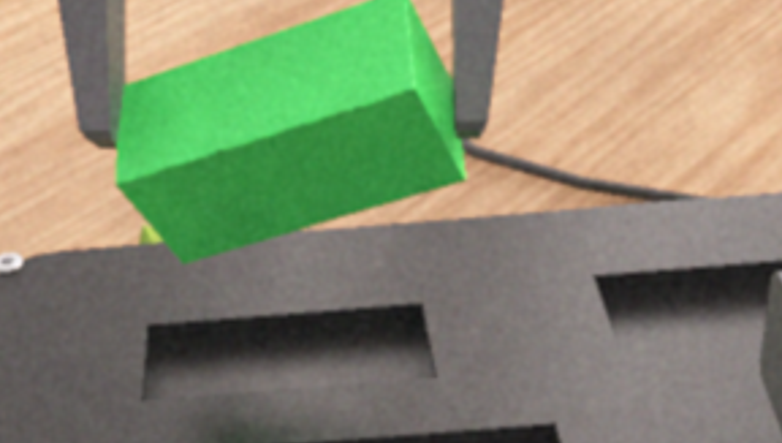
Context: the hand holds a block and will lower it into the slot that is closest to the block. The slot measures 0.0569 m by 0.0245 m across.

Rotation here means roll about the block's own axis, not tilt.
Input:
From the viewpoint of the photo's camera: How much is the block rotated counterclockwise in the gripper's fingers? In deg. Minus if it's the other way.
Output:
+3.8
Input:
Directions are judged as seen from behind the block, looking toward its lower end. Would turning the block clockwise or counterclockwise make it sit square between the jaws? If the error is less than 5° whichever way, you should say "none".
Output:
none
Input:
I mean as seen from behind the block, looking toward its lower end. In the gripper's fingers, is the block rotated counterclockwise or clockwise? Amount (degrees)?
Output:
3.8° counterclockwise
